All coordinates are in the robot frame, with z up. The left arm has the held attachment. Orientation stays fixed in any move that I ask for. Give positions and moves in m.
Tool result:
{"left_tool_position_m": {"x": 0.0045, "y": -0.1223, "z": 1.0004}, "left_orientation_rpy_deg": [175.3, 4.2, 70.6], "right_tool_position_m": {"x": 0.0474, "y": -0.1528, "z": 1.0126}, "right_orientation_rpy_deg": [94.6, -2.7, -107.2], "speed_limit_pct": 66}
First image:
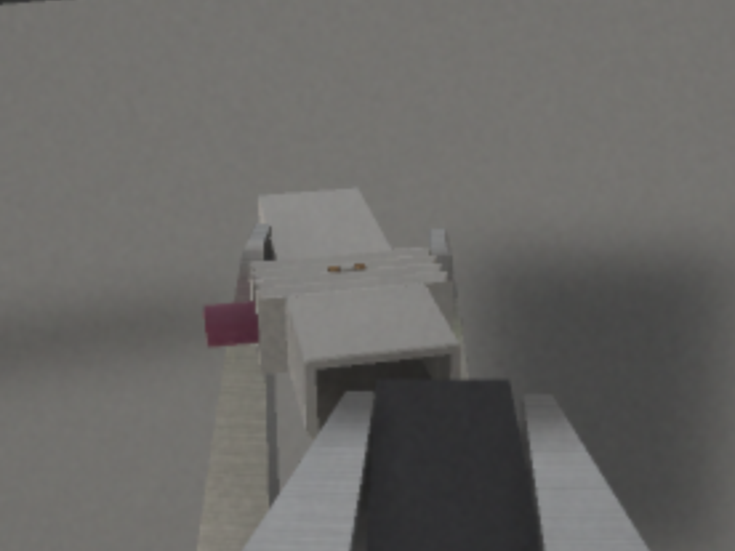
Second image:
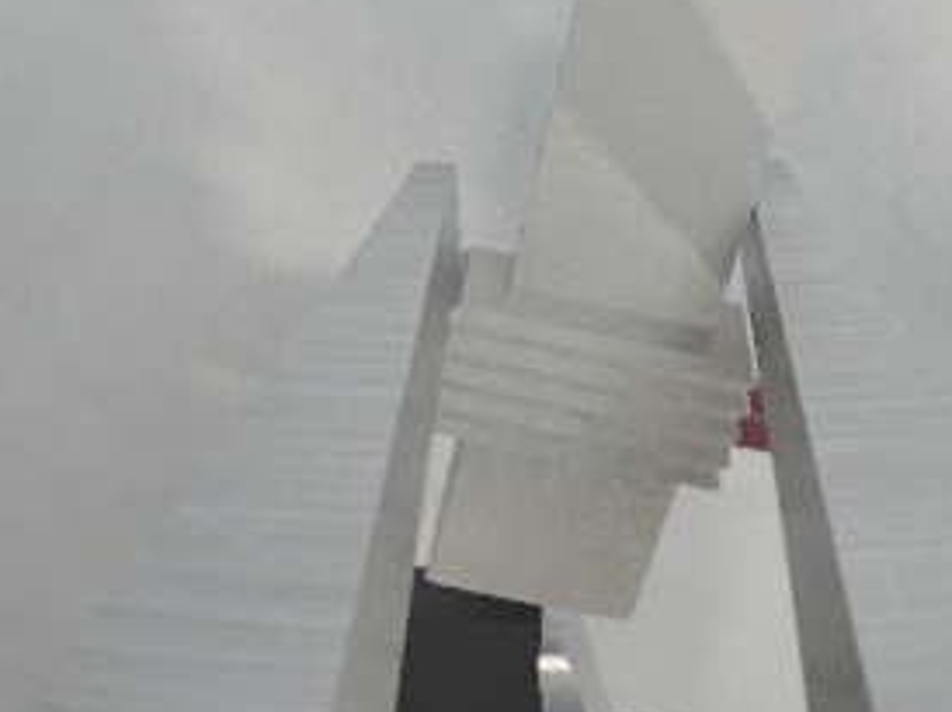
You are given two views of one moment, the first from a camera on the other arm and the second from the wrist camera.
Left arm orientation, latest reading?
[175.3, 4.2, 70.6]

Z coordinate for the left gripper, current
1.0004 m
